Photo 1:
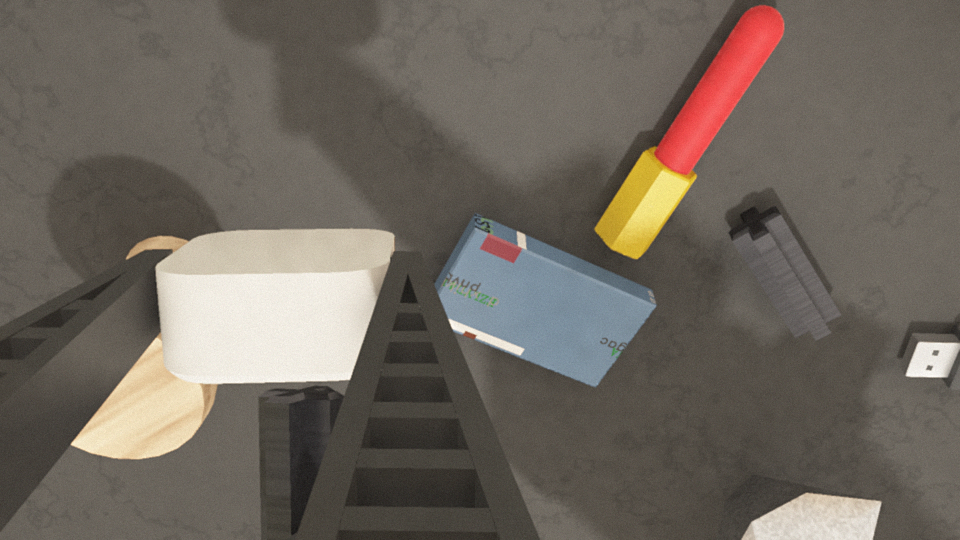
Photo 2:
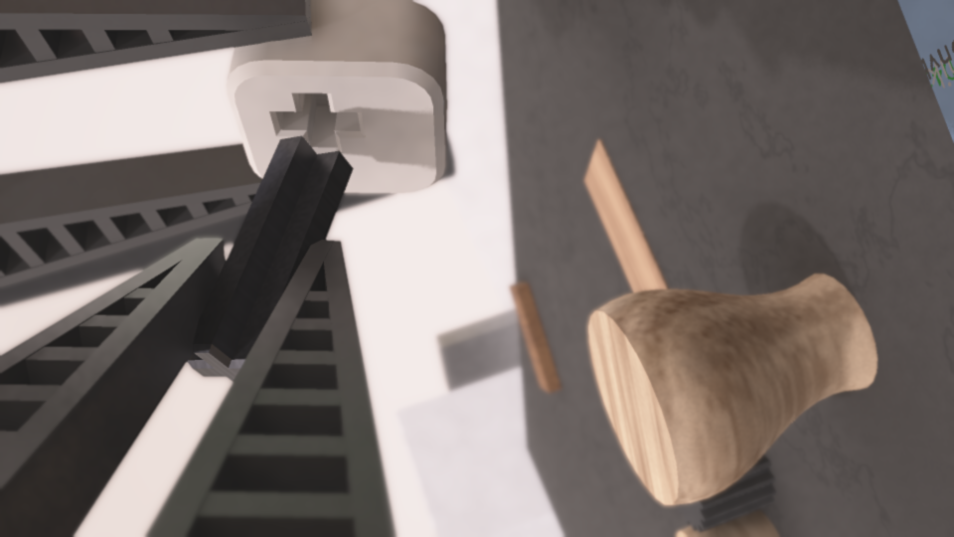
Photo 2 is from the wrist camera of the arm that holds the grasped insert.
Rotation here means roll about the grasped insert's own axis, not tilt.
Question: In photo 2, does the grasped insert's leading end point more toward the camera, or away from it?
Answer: away
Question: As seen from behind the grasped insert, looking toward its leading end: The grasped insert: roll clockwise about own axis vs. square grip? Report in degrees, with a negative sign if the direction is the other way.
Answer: -25.7
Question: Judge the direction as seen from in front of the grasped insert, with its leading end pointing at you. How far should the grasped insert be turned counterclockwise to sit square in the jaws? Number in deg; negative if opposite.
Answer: 25.7
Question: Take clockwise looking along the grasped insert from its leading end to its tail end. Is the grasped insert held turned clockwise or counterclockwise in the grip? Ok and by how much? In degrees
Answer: 25.7° clockwise
